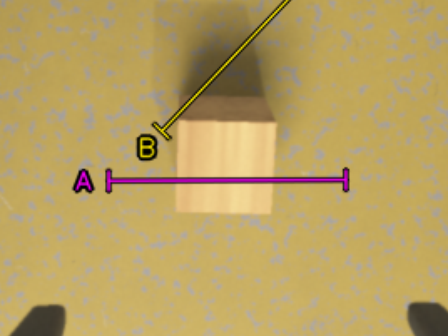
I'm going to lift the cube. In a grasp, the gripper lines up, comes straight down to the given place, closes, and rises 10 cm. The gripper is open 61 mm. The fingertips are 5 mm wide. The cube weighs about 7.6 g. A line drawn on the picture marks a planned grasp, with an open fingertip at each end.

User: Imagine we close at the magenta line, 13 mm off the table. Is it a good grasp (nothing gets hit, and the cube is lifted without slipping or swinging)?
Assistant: Yes
